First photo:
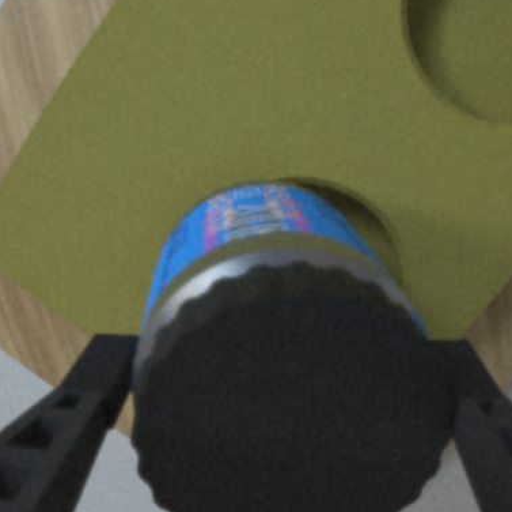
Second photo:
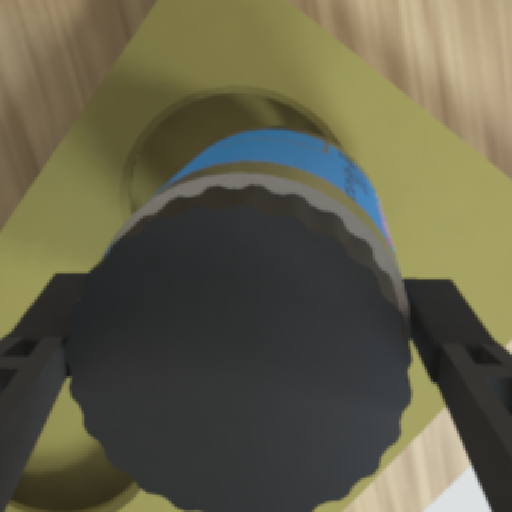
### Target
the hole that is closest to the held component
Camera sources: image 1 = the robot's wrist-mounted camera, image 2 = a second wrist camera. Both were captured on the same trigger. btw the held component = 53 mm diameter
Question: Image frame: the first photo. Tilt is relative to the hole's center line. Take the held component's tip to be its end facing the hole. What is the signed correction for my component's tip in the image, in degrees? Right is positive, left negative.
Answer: 7°
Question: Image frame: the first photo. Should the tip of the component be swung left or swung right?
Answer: It should be swung right.
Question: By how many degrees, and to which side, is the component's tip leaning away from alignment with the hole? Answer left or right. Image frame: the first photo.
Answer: 7 degrees, left
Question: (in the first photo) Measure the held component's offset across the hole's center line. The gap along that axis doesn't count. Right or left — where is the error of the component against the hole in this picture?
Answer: Left
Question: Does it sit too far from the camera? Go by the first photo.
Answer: No.
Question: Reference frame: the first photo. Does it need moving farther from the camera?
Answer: Yes.
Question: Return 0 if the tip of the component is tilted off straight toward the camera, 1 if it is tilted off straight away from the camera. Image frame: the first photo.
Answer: 0
